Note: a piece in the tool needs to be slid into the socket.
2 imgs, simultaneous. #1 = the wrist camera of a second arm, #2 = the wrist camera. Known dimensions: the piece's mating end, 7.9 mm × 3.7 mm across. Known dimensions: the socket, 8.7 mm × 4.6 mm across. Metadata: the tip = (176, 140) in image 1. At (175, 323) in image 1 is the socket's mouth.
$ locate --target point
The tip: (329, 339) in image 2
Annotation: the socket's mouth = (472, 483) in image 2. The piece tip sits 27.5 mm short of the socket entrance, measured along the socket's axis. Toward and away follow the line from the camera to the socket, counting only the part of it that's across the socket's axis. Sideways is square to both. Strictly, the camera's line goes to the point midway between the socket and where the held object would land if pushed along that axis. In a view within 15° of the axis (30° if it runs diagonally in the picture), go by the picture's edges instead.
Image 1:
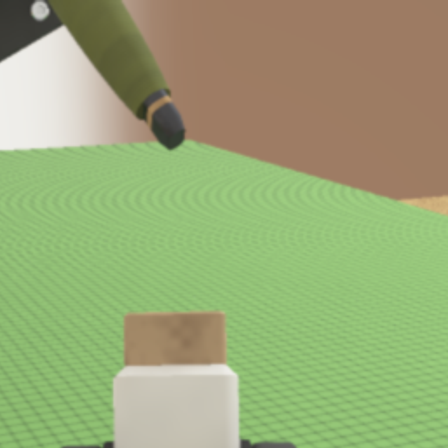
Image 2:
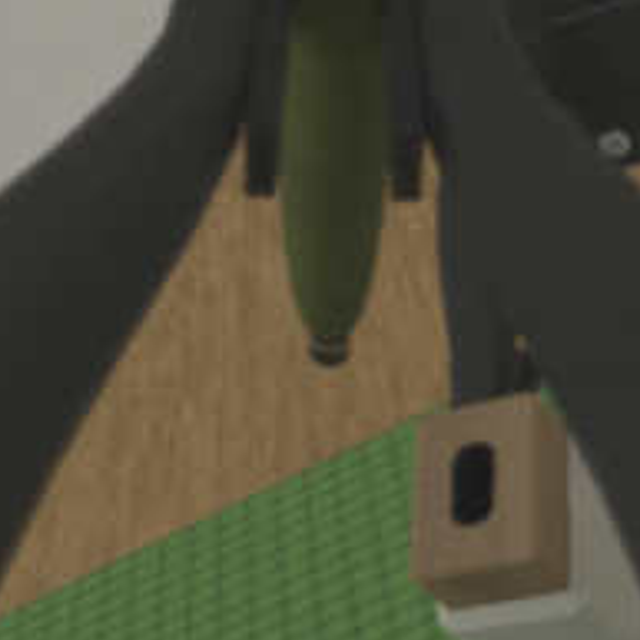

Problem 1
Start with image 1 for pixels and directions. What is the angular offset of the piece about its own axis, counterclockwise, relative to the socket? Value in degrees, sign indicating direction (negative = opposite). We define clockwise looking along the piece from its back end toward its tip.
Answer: +3
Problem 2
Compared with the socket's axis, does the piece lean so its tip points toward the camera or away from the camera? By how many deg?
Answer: 0°
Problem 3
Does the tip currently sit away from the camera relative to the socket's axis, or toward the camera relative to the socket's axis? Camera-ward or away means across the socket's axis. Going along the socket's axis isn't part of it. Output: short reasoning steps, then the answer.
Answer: Image 1: tip at (176, 140), socket at (175, 323)
Image 2: tip at (329, 339), socket at (472, 483)
Let g be the gap along the axis, d the offset away from image 1's camera, and s the offset to the right in image 1
s ≈ 0.6 mm
In image 1 it looks 27.2 mm out along the axis: 0.98 g - 0.18 d = 27.2
In image 2 it looks -0.3 mm across the axis (down is positive): 0.67 d + 0.75 s = -0.3
Solving: g = 27.5 mm, d = -1.1 mm
Answer: Toward
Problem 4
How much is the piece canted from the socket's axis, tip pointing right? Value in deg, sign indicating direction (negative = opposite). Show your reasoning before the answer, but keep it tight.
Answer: Tip at (176, 140)
20 mm back along its center line: (105, 32)
If it were straight, that would be at (175, 11)
The difference has a component of 69.5 px left
At about 6.62 px/mm, that's 69.5 / 6.62 = 10.5 mm
Its back end leans asin(10.5 / 20) = 32° that way, so its tip points right
Answer: +32
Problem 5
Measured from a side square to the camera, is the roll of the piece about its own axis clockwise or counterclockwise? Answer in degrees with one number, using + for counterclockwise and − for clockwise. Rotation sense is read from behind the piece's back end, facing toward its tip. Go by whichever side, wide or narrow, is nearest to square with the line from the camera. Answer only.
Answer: +14
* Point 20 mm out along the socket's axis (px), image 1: (173, 191)
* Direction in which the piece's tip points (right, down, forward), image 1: [0.53, 0.84, -0.10]
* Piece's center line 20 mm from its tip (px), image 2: (332, 214)
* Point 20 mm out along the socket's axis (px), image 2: (374, 387)
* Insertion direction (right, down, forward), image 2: [0.53, 0.63, 0.56]
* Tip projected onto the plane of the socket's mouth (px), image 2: (467, 474)
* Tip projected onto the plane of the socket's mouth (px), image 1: (179, 322)
